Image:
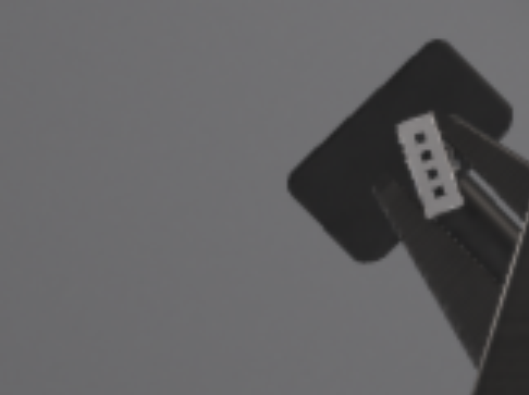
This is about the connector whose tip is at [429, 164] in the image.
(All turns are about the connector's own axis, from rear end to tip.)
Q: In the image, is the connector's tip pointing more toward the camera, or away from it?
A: toward

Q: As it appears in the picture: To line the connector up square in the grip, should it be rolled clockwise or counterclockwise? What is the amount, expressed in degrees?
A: 24° counterclockwise

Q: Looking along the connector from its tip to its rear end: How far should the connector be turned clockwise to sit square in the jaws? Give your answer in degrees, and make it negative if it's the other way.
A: -24
